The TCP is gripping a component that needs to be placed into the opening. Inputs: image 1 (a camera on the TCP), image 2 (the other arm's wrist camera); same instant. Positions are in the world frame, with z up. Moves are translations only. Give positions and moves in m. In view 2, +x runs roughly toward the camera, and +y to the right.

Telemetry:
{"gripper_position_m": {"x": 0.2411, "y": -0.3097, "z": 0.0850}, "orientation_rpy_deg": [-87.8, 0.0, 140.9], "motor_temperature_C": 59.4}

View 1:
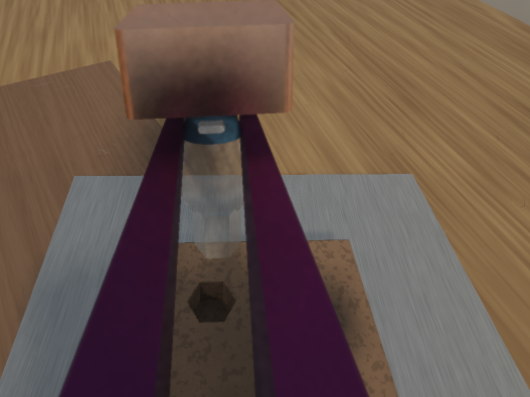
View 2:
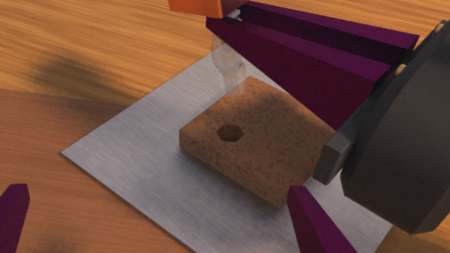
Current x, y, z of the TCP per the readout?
{"x": 0.2411, "y": -0.3097, "z": 0.0850}
